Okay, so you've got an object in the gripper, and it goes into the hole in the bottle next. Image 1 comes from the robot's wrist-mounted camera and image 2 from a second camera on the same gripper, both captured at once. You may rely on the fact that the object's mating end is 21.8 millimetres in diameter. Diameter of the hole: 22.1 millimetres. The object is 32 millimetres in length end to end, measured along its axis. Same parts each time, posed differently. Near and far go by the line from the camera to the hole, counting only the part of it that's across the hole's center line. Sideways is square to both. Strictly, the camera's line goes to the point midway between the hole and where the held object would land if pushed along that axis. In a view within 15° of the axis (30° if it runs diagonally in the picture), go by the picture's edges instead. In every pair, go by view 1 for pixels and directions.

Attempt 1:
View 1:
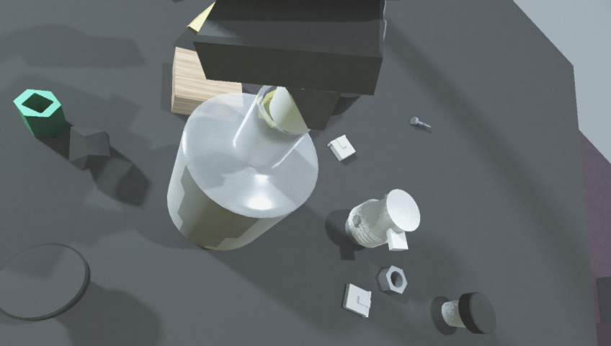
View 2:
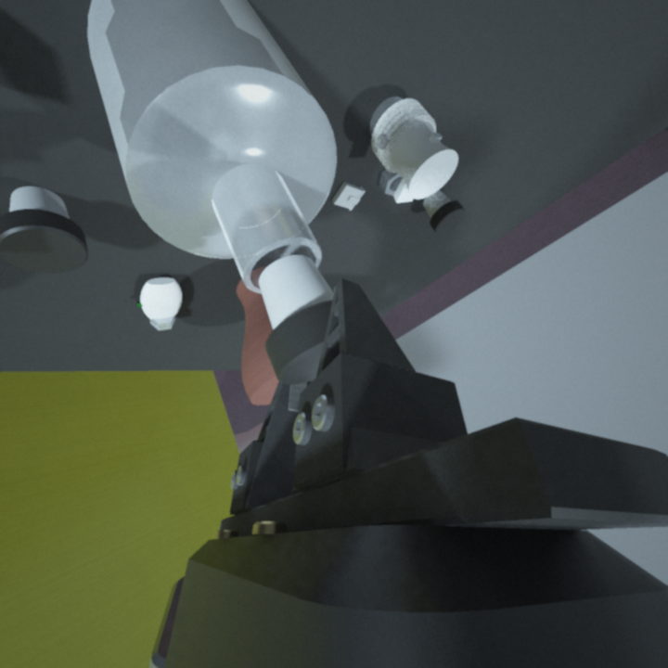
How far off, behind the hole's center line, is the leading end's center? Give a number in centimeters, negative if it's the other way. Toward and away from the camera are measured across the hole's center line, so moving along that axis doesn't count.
-0.22
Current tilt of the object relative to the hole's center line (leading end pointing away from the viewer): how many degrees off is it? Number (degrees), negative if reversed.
0
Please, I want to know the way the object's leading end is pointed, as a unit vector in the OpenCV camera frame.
[-0.46, 0.42, 0.78]

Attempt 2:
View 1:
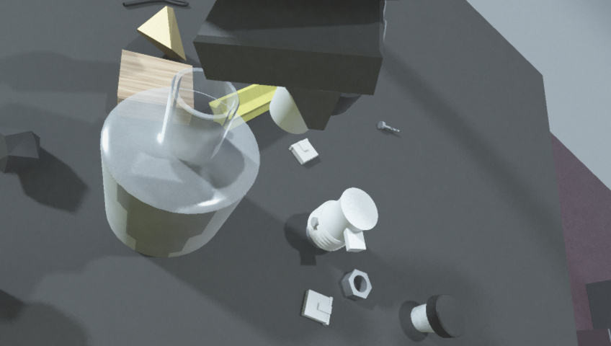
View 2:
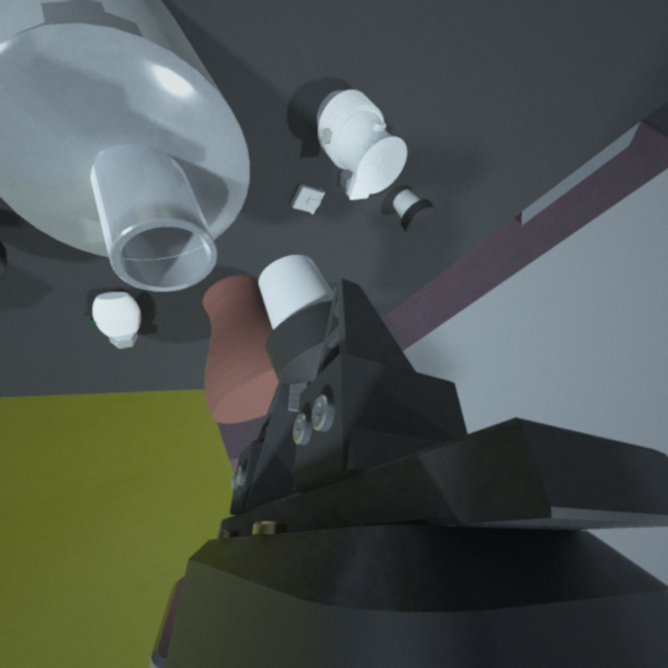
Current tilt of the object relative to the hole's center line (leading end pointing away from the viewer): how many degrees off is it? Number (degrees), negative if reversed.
+4
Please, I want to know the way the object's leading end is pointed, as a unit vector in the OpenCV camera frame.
[-0.46, 0.42, 0.78]

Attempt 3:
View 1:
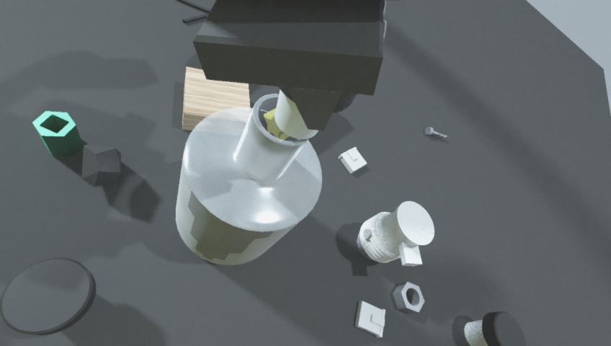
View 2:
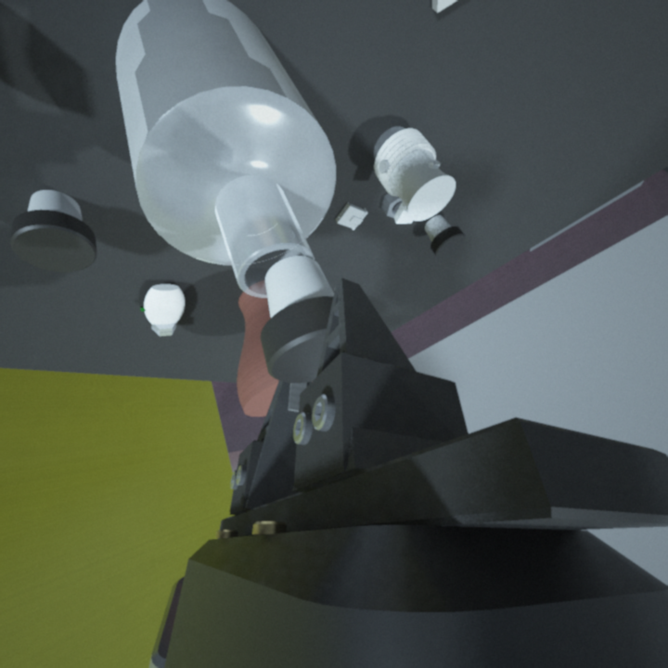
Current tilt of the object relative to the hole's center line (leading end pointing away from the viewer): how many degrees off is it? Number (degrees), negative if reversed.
-1
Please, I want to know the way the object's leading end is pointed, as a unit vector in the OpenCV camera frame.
[-0.31, 0.52, 0.79]

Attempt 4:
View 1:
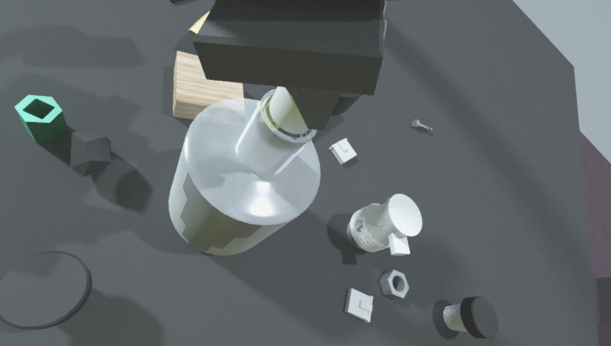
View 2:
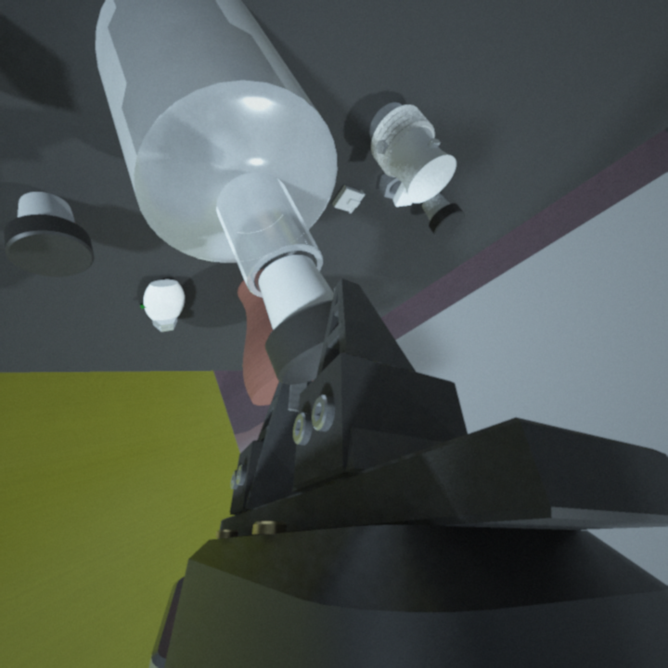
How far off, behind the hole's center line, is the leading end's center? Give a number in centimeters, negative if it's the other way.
0.00
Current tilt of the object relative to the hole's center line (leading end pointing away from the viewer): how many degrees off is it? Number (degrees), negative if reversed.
0
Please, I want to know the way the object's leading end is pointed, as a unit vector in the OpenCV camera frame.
[-0.46, 0.42, 0.78]

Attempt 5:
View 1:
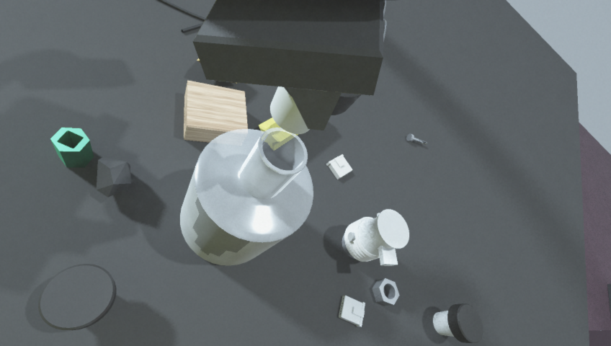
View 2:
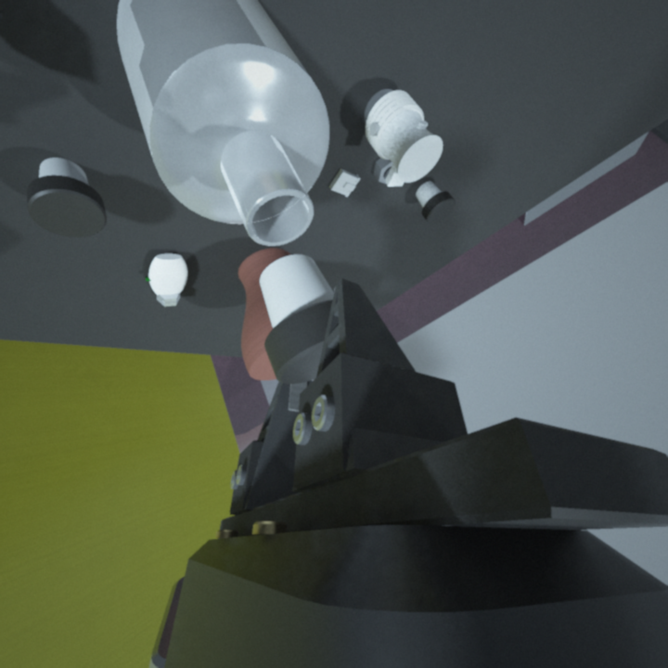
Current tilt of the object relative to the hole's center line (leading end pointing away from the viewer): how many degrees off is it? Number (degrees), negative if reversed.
0
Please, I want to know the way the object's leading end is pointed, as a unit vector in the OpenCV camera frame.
[-0.44, 0.42, 0.79]
